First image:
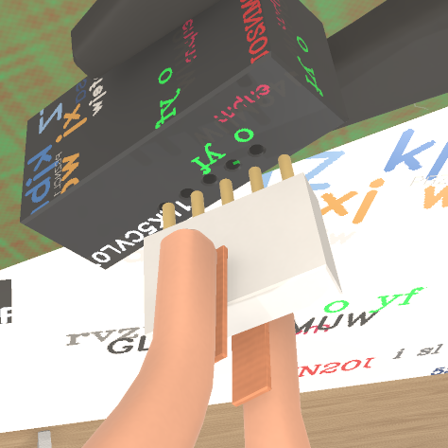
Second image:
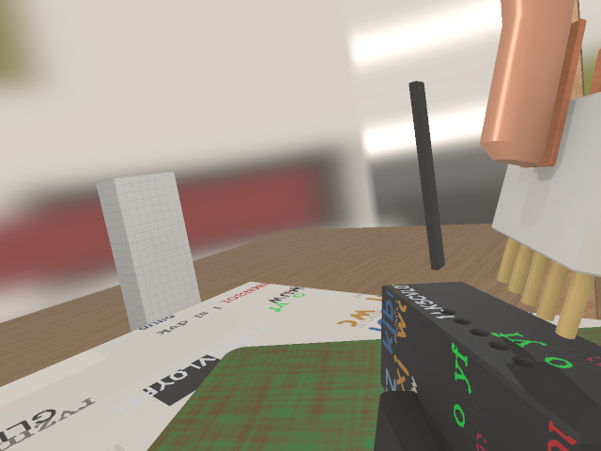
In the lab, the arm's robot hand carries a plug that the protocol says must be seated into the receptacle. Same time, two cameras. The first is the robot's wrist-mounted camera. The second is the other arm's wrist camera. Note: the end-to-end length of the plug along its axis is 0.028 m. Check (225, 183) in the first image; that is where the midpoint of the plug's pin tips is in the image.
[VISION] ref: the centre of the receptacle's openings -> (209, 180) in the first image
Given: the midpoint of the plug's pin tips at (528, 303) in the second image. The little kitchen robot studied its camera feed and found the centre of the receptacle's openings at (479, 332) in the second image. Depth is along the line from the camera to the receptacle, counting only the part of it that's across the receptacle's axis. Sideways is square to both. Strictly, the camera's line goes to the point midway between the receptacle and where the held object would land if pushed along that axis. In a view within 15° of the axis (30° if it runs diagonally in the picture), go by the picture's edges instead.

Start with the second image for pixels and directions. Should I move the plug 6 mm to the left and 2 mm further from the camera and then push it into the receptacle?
No. Swing the plug's tail end 11° to the left, pivoting on its leading end. Twist it 16° anticlockwise, as seen from its tail end. Then make that move, and push it straight in.
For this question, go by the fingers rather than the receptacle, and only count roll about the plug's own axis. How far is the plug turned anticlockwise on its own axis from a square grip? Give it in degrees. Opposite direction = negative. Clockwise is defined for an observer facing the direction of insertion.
-16
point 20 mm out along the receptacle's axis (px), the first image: (221, 278)
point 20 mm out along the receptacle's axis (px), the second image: (484, 210)
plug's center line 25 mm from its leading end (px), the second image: (580, 130)
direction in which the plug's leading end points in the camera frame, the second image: [-0.16, 0.97, 0.20]
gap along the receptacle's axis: 7 mm
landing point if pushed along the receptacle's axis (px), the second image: (525, 346)
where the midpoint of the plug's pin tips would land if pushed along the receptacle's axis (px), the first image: (221, 153)
